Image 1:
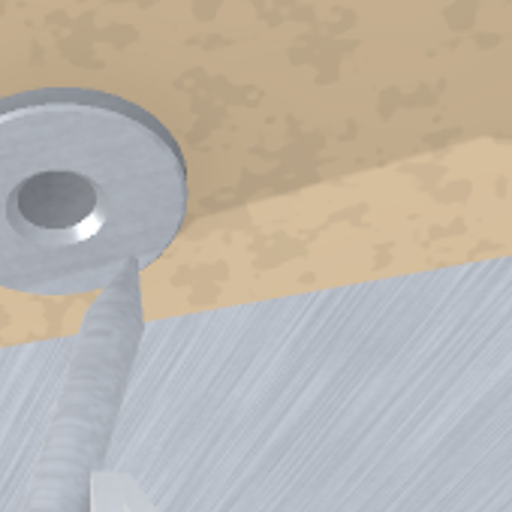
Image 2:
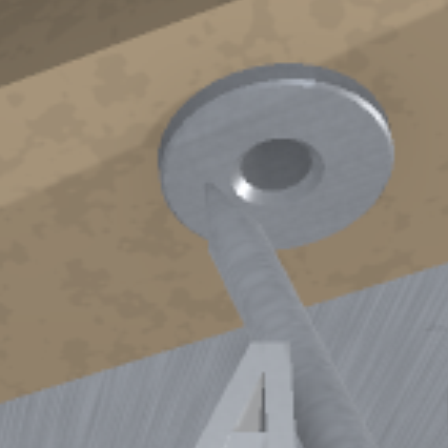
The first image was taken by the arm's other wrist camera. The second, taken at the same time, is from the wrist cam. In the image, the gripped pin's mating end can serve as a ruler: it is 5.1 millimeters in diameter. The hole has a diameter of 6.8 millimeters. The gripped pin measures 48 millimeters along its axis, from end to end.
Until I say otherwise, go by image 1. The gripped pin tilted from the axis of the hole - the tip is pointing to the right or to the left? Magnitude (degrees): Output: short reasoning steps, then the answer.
Tip at (133, 259)
20 mm back along its center line: (78, 437)
If it were straight, that would be at (139, 440)
The difference has a component of 61.3 px to the left
At about 13.01 px/mm, that's 61.3 / 13.01 = 4.7 mm
Its back end leans asin(4.7 / 20) = 14° that way, so its tip points to the right
=> 14° right
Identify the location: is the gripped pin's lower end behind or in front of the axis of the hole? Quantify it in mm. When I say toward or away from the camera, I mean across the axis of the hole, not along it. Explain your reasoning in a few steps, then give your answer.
Image 1: tip at (133, 259), hole at (56, 208)
Image 2: tip at (207, 184), hole at (277, 172)
Let g be the gap along the axis, d the offset away from image 1's camera, and s the offset to the right in image 1
s ≈ 6.4 mm
In image 1 it looks 4.4 mm out along the axis: 0.68 g + 0.74 d - 0.03 s = 4.4
In image 2 it looks -0.1 mm out along the axis: 0.71 g - 0.71 d - 0.01 s = -0.1
Solving: g = 3.2 mm, d = 3.3 mm
=> 3.3 mm behind
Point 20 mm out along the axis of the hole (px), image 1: (55, 383)
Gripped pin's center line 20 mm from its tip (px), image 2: (286, 340)
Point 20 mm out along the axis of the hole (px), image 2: (306, 337)
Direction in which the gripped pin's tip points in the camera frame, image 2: [-0.30, -0.71, 0.64]
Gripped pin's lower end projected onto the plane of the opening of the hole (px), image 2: (204, 159)
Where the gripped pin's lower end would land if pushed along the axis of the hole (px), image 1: (132, 233)
